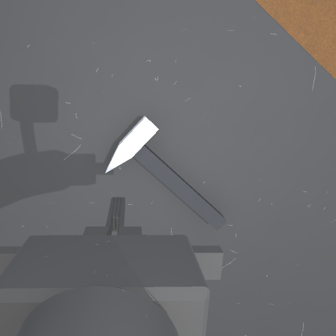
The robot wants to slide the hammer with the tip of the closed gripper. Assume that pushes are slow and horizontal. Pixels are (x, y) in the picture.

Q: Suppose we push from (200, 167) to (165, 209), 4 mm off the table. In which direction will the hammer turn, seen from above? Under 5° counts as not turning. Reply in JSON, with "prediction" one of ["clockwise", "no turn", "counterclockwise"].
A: {"prediction": "clockwise"}
